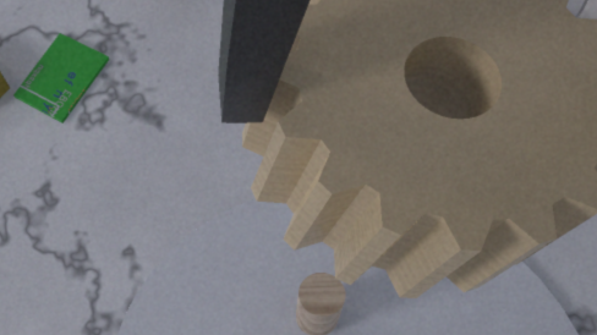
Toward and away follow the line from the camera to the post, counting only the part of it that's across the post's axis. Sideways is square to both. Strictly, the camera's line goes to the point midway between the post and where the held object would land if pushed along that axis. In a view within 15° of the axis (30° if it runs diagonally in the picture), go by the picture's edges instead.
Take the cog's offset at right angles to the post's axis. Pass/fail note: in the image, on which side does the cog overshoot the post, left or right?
Right

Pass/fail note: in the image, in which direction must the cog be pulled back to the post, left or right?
Left

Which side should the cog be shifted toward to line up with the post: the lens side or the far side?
the lens side

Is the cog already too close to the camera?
No

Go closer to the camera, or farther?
Closer.

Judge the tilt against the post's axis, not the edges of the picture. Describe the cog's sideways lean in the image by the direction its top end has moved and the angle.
Right, 10°

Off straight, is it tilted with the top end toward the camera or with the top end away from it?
Top away

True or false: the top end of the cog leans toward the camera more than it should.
False

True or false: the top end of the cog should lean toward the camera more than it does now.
True
